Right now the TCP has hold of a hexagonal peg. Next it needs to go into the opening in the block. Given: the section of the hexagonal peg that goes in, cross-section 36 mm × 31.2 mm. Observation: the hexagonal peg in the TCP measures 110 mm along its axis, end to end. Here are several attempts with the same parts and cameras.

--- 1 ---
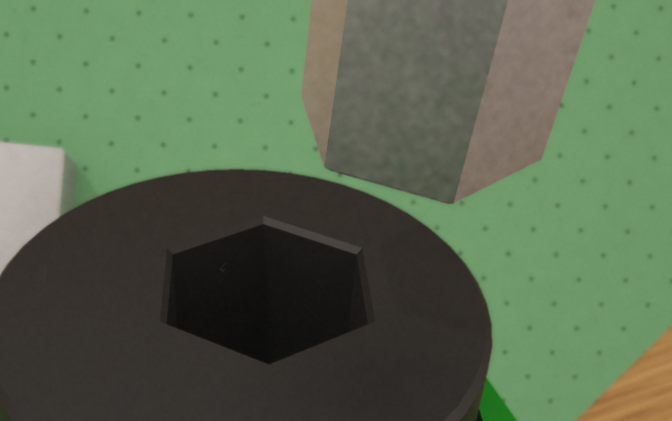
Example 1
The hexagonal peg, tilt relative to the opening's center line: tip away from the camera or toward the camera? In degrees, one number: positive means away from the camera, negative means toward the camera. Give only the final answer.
+4
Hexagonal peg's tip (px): (415, 133)
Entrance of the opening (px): (266, 282)

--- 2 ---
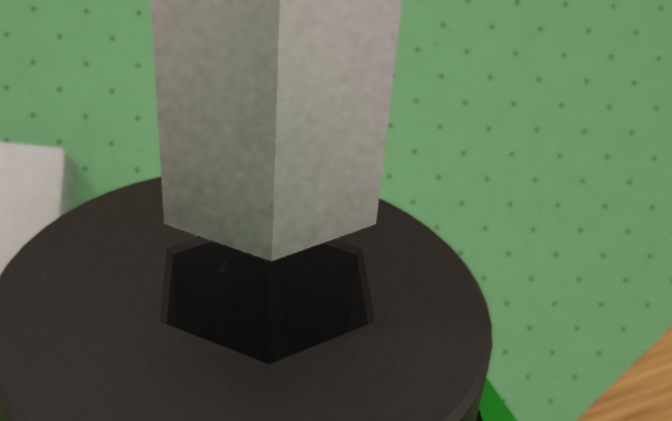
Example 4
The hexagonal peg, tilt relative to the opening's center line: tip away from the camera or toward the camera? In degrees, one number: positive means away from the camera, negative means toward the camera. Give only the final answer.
0
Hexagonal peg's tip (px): (268, 197)
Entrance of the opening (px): (266, 282)

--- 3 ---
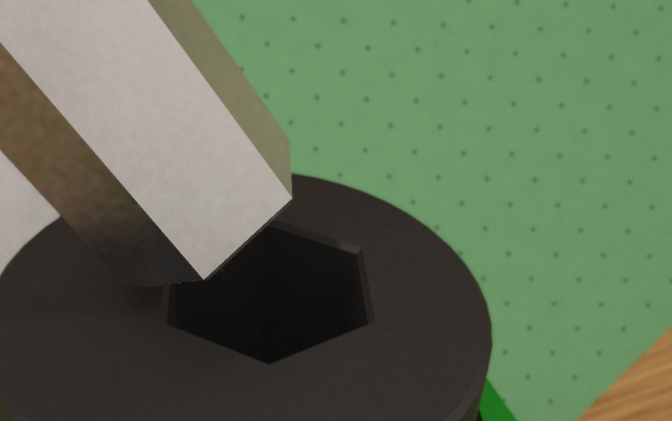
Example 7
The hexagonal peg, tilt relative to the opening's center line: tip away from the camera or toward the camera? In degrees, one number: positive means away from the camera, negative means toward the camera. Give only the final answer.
-2
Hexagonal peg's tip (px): (213, 218)
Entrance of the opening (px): (266, 282)

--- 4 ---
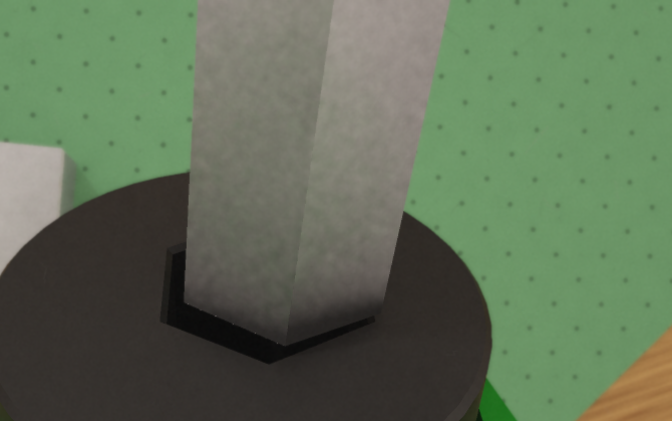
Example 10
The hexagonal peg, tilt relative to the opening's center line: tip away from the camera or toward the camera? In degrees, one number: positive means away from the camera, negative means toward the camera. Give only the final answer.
-1
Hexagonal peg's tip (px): (279, 278)
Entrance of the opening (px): (266, 282)
